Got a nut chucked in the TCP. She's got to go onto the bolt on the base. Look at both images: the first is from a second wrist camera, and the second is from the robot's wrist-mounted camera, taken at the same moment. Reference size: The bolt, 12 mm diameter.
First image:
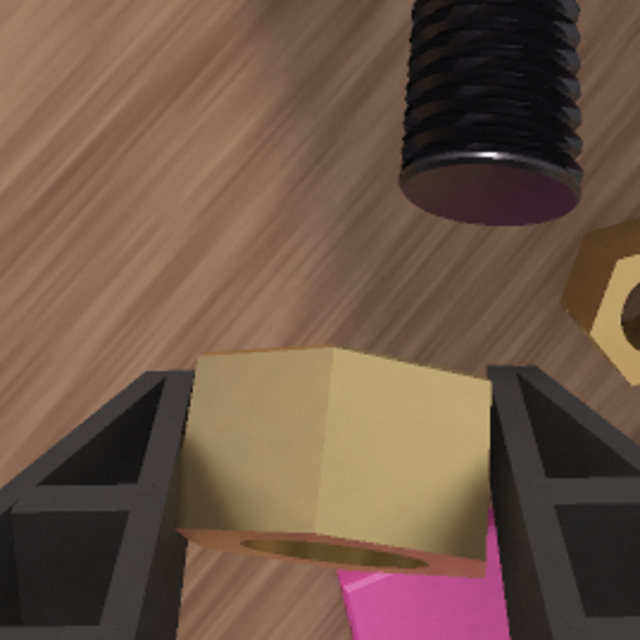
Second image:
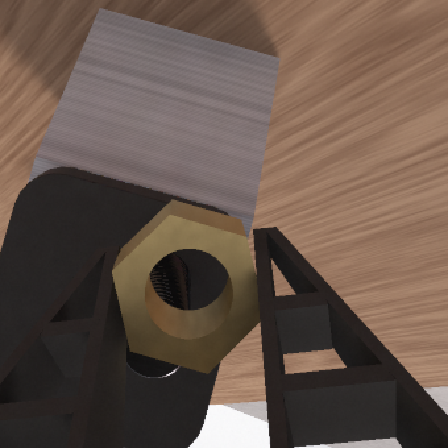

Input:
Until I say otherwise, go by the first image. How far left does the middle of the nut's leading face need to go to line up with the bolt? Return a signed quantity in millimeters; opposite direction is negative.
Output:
-8
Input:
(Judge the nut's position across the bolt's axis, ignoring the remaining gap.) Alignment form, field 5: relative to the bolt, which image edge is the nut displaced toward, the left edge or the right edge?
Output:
Left edge
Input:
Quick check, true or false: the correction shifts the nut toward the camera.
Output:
True
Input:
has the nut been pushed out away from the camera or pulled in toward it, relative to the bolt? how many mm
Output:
pushed out away from the camera, 14 mm
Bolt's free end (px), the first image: (489, 196)
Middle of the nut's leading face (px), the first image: (350, 383)
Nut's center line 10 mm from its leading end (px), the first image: (334, 550)
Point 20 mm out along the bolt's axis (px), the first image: (478, 564)
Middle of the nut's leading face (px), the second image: (189, 269)
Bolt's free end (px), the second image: (154, 343)
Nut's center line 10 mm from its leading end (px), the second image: (188, 293)
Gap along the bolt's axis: 9 mm
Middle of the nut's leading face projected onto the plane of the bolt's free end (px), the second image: (189, 252)
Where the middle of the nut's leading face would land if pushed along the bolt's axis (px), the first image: (362, 252)
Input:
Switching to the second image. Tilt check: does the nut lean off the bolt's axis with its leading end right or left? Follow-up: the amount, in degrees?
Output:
0°
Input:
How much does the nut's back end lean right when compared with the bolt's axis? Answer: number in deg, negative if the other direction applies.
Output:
0
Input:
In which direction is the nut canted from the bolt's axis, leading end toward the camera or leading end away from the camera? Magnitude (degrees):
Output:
0°
